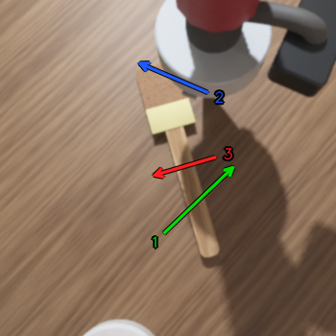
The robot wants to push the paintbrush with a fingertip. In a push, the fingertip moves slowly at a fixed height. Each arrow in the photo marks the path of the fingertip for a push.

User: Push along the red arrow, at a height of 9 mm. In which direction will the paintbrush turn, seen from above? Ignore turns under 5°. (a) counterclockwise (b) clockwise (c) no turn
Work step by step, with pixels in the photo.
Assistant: The push goes from (215, 157) to (154, 175).
In the photo, it goes mostly left.
The center of mass is at (176, 136).
The push's line passes below the center of mass.
Pushing left, below the center of mass, turns it clockwise.
Answer: b
